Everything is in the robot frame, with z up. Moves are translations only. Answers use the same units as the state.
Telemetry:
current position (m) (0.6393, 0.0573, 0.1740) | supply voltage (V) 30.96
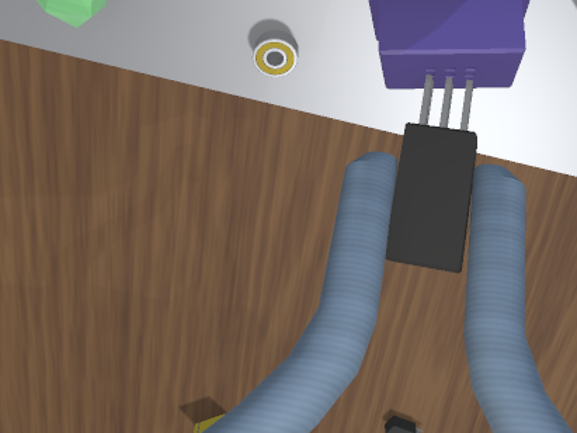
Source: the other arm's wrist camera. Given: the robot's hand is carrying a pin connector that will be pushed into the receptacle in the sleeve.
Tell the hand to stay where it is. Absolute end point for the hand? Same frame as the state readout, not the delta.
(0.6393, 0.0573, 0.1740)
